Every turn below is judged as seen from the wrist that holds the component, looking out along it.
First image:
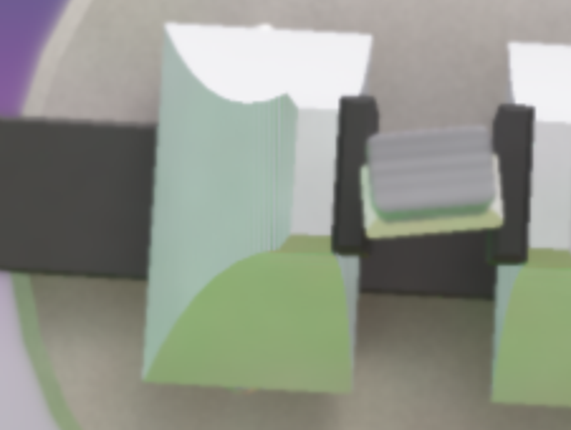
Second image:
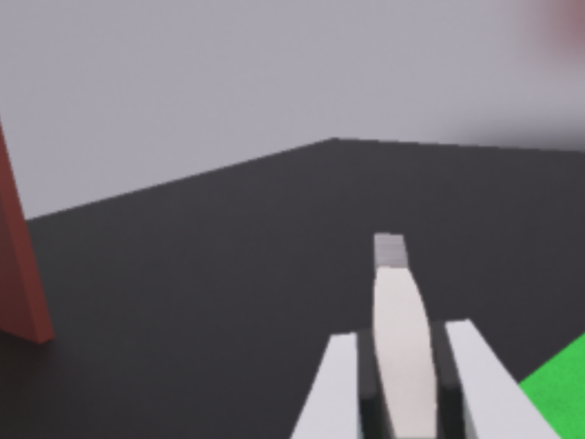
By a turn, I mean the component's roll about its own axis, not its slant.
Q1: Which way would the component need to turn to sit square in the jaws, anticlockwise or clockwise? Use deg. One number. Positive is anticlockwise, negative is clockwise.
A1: 8
